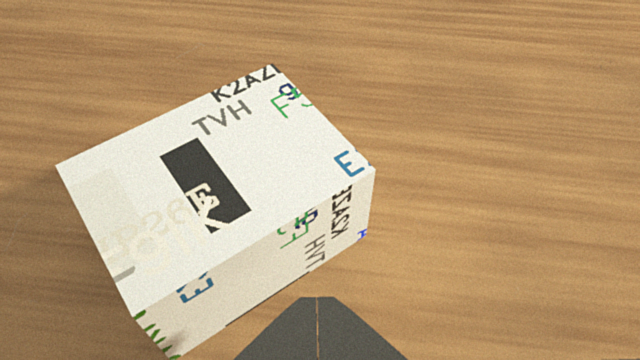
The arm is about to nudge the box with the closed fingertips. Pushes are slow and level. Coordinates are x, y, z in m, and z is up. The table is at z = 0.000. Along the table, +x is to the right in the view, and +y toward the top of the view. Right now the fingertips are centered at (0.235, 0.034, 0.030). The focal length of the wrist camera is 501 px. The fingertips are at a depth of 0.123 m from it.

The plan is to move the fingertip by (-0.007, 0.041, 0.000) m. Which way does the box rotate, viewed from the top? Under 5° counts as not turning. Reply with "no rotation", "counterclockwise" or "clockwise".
counterclockwise

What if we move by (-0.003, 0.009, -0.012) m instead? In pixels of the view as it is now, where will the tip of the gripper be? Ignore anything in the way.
(306, 298)

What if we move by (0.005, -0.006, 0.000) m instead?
(339, 338)

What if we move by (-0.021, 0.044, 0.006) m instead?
(243, 158)

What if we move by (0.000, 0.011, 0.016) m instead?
(316, 242)

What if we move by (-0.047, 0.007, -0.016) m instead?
(148, 313)
